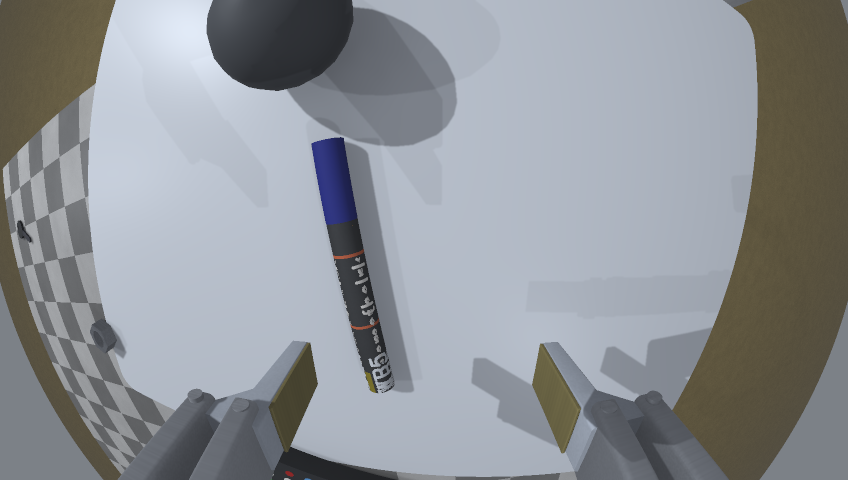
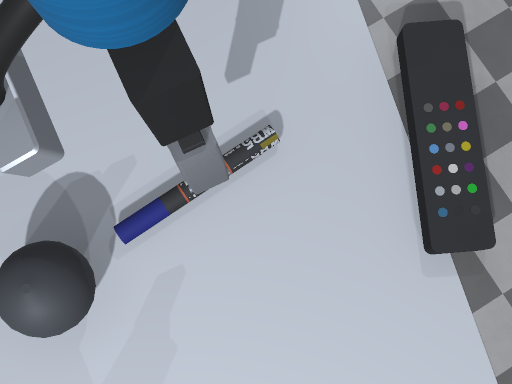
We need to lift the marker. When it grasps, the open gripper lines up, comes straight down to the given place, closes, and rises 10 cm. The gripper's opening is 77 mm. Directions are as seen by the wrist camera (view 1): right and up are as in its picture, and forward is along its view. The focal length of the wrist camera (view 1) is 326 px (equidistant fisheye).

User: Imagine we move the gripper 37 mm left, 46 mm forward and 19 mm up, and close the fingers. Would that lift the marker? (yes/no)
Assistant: no
